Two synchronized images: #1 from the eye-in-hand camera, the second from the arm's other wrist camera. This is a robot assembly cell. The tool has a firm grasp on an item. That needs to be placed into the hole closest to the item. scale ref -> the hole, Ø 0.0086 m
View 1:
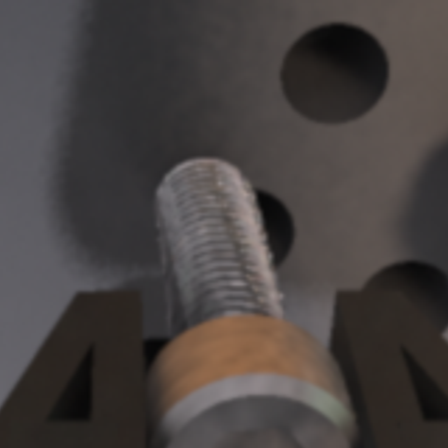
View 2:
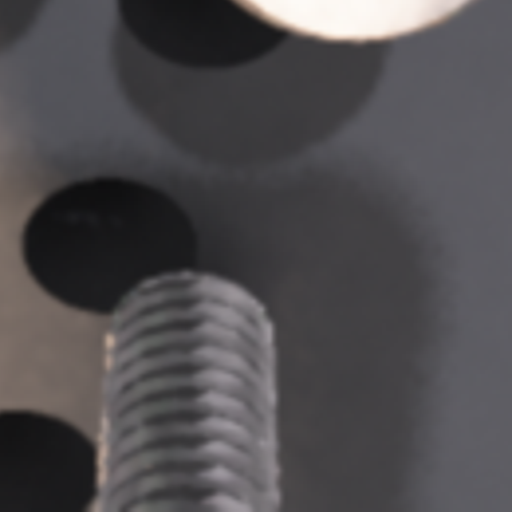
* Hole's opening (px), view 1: [243, 234]
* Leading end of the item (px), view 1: [204, 200]
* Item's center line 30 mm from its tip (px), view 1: [246, 424]
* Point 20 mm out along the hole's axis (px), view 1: [268, 369]
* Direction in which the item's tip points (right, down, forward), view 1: [-0.02, -0.37, 0.93]
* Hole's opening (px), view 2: [109, 247]
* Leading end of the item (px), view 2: [190, 329]
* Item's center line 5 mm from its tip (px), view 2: [189, 414]
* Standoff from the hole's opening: 1.7 mm
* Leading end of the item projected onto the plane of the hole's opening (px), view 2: [189, 302]
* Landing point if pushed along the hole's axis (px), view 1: [202, 191]
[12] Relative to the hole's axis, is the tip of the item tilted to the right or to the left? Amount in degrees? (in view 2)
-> Right, 1 degree
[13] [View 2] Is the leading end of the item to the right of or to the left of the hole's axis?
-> Right
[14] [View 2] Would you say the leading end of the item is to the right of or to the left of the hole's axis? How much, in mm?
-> Right, 3.9 mm
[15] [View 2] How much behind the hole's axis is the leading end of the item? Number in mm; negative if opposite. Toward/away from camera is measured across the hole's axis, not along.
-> +3.4
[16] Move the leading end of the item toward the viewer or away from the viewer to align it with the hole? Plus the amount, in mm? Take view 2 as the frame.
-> Toward, 3.4 mm
